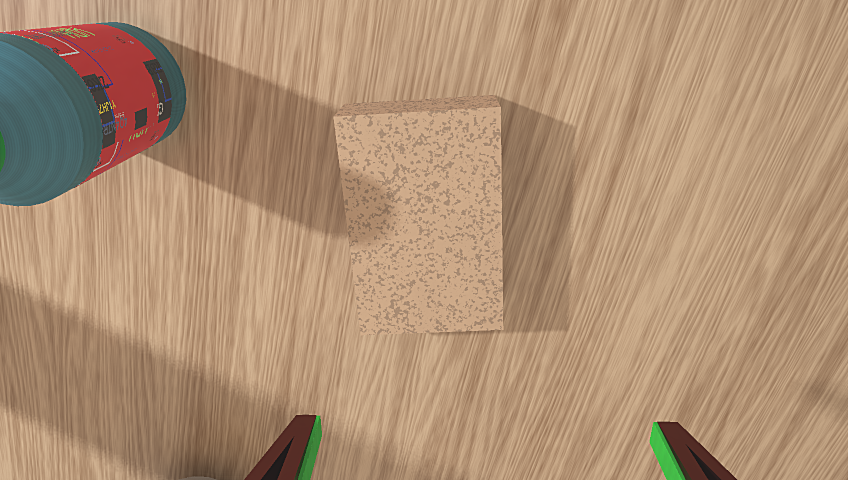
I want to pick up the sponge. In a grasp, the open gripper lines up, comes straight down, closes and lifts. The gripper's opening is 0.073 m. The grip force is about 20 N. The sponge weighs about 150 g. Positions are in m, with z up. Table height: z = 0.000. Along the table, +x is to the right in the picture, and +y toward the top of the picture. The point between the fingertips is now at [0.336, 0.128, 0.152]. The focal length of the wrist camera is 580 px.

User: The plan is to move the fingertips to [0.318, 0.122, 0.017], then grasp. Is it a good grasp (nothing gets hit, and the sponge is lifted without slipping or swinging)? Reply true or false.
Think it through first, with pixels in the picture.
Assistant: Open fingertips: [339, 224] and [505, 226]
Their height above the table: 0.017 m
Way in: clear.
The fingers overlap it by 0.011 m from their tips.
Width at the pads: 0.064 m
Once gripped, the pads press on it head-on.
Weight: about 150 g
Center of mass: [425, 219], 0.002 m horizontally from the middle of where it's gripped
The pads can hold that.
Answer: true
